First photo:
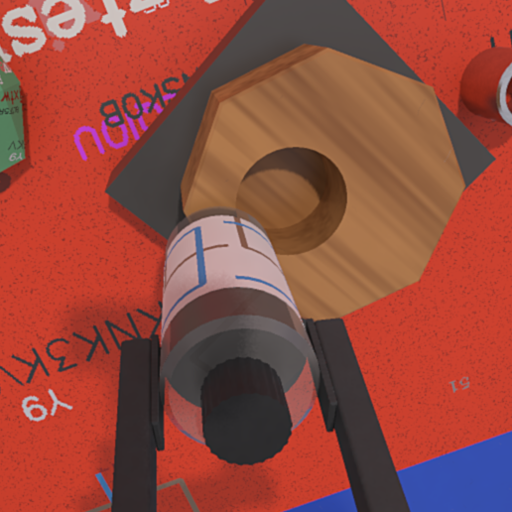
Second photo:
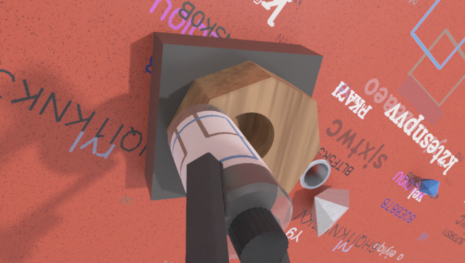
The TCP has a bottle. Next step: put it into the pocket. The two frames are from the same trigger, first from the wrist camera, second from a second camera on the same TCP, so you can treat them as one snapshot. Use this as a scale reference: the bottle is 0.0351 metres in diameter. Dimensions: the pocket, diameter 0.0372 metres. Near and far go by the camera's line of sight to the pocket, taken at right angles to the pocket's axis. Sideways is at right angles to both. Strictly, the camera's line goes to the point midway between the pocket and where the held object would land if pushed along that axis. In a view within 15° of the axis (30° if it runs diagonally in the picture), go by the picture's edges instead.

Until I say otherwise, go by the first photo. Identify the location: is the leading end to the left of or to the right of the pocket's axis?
left
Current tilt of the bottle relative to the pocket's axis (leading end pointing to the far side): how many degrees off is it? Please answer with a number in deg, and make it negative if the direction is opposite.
0
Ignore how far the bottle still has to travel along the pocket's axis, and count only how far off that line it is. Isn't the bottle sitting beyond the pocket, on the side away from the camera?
Yes
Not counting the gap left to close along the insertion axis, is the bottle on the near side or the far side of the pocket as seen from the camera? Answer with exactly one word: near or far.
far
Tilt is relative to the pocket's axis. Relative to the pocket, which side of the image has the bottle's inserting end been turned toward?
Right
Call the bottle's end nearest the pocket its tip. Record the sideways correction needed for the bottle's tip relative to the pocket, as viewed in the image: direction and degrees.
Left, 2°
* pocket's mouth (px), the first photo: (291, 202)
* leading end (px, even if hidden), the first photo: (218, 254)
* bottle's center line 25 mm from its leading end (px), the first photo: (223, 288)
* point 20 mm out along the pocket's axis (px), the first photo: (306, 223)
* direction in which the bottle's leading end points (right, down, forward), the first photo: [-0.07, -0.37, 0.93]
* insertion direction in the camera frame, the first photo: [-0.10, -0.35, 0.93]
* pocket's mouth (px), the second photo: (245, 141)
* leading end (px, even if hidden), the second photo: (199, 132)
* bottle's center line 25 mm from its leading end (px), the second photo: (213, 156)
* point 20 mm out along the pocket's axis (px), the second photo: (260, 159)
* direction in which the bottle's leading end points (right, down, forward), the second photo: [-0.32, -0.45, 0.83]
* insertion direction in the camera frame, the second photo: [-0.35, -0.45, 0.82]
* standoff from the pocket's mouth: 1 mm
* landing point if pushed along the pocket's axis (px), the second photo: (199, 131)
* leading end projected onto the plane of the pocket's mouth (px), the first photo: (217, 253)
